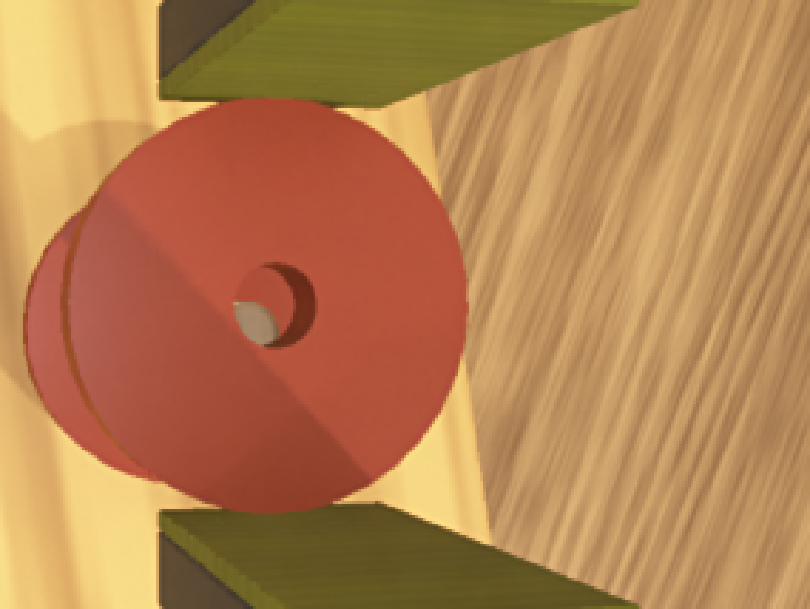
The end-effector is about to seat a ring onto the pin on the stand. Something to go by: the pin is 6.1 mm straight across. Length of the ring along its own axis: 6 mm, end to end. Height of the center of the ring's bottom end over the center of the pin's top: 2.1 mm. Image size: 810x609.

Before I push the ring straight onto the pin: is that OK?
Not yet. Shift the ring 3 mm down in the image. Then slide it straight on.
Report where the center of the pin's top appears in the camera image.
[249, 333]
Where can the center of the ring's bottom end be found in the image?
[255, 305]
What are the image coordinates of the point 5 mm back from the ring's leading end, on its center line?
[271, 305]
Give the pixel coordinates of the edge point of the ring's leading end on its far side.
[437, 311]
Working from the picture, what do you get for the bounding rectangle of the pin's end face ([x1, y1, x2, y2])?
[225, 307, 273, 358]
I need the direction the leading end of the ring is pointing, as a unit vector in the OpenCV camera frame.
[-0.21, 0.00, 0.98]
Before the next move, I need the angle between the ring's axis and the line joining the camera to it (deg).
16.6 deg
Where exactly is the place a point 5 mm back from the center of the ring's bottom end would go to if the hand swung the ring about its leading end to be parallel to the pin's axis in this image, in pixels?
[271, 305]
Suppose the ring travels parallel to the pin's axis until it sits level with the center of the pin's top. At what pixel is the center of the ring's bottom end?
[248, 305]
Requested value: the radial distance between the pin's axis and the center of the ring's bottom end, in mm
3 mm
